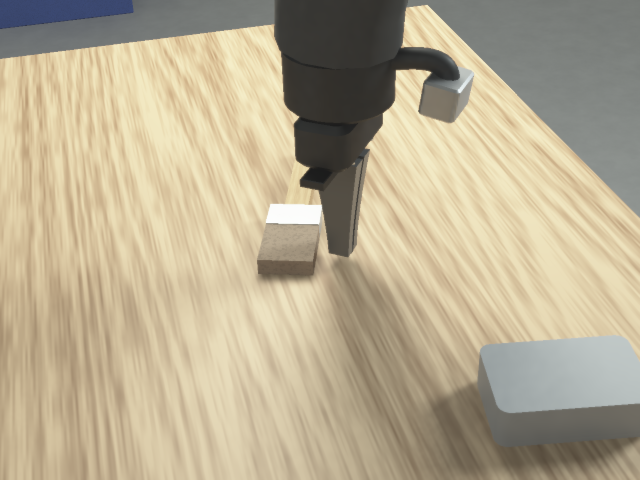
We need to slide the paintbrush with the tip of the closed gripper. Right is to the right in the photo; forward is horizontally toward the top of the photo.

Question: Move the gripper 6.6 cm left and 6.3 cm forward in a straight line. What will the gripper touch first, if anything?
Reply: The paintbrush
